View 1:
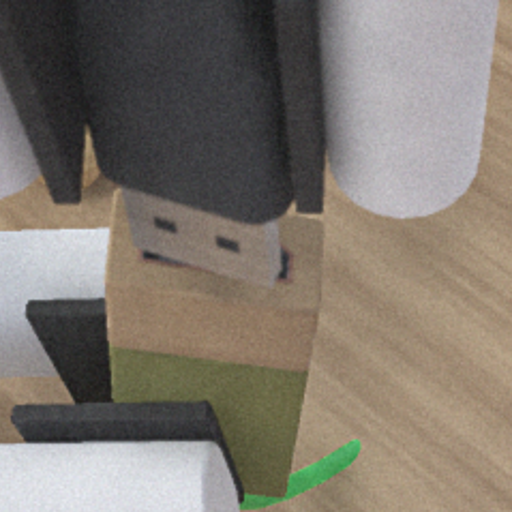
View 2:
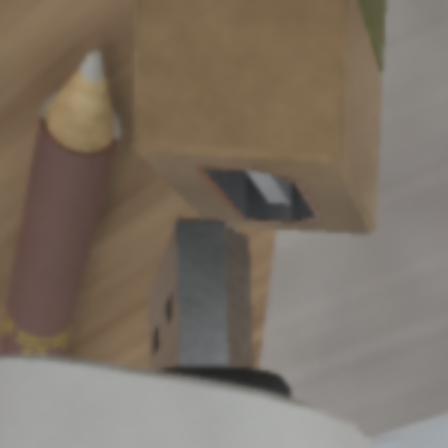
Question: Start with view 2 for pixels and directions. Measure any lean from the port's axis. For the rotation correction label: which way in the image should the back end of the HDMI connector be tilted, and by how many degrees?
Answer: Left, 4°
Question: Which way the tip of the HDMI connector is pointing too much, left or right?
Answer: It points too much to the left.
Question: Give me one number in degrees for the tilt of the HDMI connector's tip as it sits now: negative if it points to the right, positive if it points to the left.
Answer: +4°
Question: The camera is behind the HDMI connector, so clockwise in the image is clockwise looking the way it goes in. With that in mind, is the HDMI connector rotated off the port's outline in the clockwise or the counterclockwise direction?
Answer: It's rotated off in the clockwise direction.
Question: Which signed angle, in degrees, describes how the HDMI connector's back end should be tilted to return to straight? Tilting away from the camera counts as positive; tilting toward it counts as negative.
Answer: +10°
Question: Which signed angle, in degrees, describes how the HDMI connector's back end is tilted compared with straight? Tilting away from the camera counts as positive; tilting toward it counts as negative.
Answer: -10°
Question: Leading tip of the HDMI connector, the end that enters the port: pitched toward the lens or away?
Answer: Away
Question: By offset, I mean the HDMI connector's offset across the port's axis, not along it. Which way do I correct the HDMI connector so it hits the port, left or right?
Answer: right
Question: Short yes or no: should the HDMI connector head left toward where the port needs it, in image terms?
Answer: No
